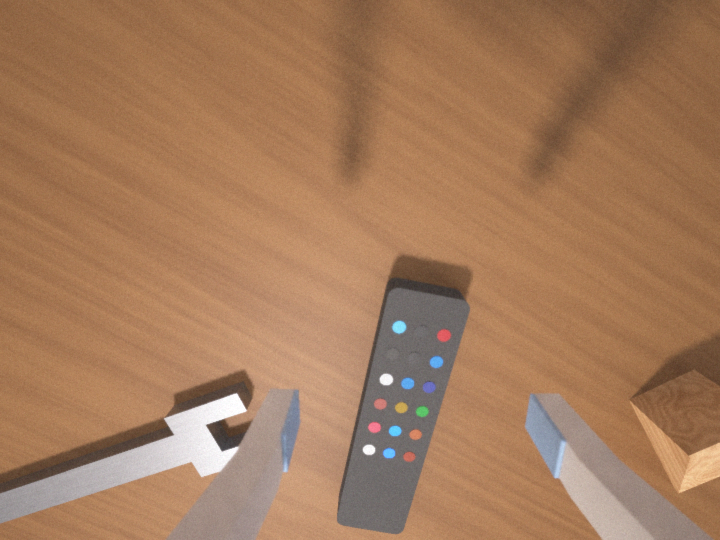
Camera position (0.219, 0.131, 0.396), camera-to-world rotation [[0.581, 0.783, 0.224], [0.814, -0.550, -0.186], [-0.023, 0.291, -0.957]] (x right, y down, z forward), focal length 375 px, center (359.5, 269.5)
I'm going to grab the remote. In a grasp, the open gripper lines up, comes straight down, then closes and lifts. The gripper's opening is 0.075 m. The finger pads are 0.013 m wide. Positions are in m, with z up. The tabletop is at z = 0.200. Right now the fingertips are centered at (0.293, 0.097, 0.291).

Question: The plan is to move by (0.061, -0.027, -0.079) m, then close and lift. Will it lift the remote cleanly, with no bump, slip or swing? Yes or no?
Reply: Yes
